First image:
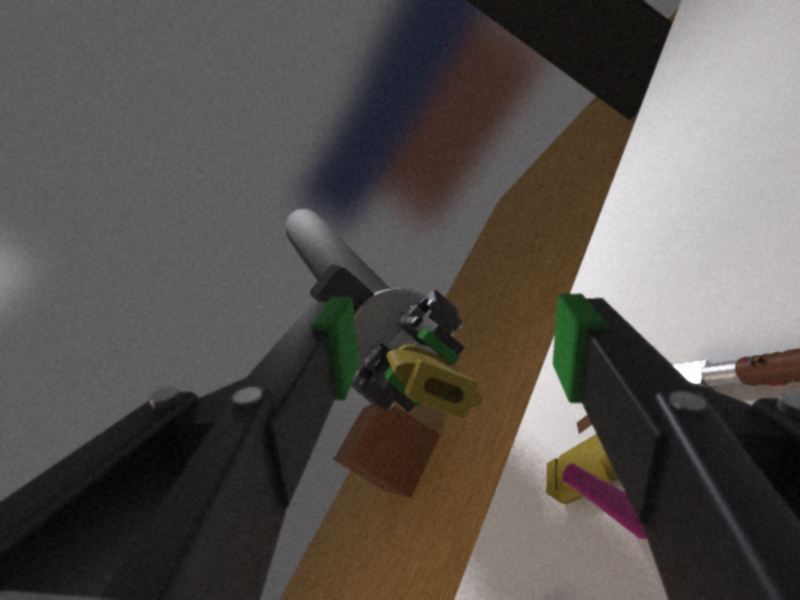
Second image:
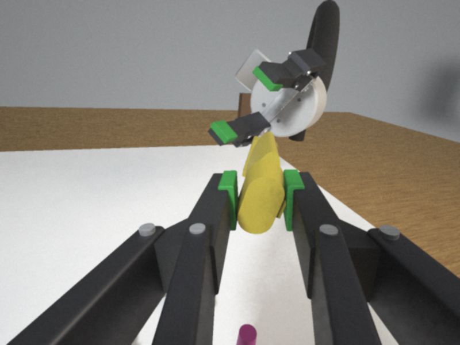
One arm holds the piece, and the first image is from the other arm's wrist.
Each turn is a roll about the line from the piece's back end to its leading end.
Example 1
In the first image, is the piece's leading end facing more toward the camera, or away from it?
Toward

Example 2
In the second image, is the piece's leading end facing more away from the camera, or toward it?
Away

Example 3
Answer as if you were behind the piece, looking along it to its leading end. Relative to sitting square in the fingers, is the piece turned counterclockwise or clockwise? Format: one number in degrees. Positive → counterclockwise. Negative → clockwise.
-20
